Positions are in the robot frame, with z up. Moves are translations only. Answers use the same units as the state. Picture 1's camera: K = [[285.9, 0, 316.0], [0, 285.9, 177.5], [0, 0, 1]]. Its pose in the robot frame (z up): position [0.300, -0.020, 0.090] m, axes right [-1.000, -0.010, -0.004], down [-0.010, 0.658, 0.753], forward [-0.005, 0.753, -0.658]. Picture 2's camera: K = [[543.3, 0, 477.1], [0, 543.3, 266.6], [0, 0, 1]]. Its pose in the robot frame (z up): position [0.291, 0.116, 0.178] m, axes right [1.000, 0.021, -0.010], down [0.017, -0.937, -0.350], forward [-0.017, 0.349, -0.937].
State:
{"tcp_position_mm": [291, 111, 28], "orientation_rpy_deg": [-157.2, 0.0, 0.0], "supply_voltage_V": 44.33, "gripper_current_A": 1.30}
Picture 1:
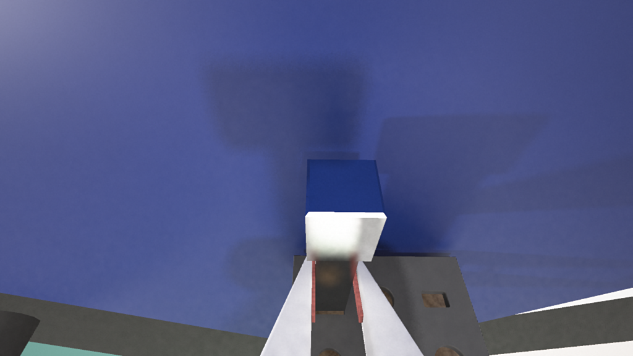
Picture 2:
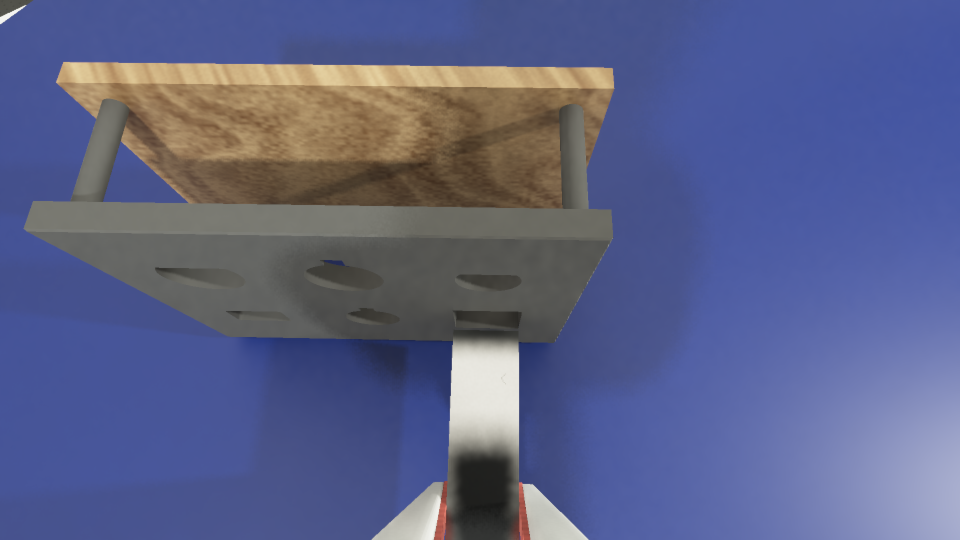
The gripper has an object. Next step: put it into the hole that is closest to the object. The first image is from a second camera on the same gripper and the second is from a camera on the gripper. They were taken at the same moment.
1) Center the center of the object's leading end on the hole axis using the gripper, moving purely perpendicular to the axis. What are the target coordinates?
[291, 111, 28]
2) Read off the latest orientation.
[-157.2, 0.0, 0.0]
